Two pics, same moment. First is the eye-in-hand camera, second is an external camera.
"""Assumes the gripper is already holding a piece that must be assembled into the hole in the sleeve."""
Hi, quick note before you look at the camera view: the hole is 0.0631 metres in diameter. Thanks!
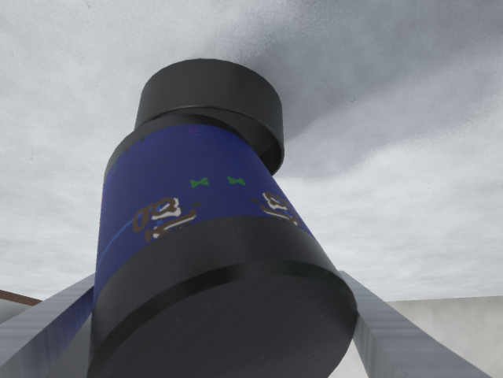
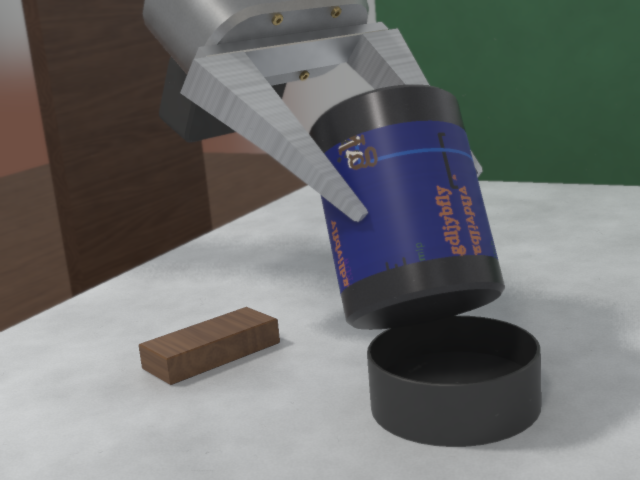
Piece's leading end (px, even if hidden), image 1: [185, 184]
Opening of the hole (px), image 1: [209, 157]
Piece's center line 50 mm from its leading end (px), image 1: [210, 273]
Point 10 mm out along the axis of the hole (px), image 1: [208, 177]
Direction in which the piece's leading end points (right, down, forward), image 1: [-0.30, -0.52, 0.80]
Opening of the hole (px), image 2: [452, 346]
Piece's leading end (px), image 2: [426, 310]
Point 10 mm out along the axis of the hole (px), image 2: [451, 322]
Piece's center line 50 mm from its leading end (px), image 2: [398, 187]
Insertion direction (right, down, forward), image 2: [0.08, 0.96, 0.28]
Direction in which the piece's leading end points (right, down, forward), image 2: [0.19, 0.94, -0.27]
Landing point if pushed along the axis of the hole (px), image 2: [428, 351]
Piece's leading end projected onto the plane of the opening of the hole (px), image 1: [188, 150]

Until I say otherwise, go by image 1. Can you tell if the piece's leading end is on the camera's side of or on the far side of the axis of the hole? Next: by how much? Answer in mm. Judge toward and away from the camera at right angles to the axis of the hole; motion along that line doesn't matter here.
Camera's side, 3.8 mm

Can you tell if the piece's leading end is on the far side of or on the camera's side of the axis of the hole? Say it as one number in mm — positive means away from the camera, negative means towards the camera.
-3.8

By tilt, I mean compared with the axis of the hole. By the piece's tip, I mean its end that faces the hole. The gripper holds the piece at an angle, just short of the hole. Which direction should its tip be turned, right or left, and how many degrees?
Right, 12 degrees

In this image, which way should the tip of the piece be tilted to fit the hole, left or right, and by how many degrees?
Right, 12 degrees

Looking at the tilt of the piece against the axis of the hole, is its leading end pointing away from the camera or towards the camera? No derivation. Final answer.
Away

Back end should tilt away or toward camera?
away

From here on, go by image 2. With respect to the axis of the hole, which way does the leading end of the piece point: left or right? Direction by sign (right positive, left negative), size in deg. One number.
+10

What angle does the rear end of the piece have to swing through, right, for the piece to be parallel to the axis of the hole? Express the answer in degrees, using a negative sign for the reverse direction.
+10
